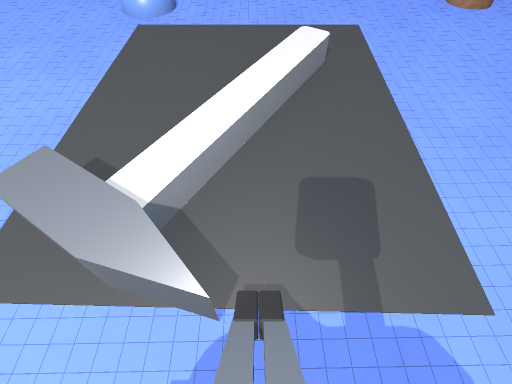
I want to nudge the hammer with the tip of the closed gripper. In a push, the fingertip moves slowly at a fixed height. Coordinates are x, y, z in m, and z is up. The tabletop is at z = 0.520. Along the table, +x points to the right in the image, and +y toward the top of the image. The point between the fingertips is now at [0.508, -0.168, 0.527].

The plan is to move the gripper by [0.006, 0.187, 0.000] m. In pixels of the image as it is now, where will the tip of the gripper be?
[264, 71]

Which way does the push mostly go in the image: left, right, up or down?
up

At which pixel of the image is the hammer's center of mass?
[117, 206]

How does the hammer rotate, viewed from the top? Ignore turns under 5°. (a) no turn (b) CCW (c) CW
b

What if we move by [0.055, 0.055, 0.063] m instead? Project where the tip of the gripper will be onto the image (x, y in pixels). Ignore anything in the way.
[404, 93]

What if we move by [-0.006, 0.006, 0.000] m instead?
[245, 285]

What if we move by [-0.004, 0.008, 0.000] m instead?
[250, 280]
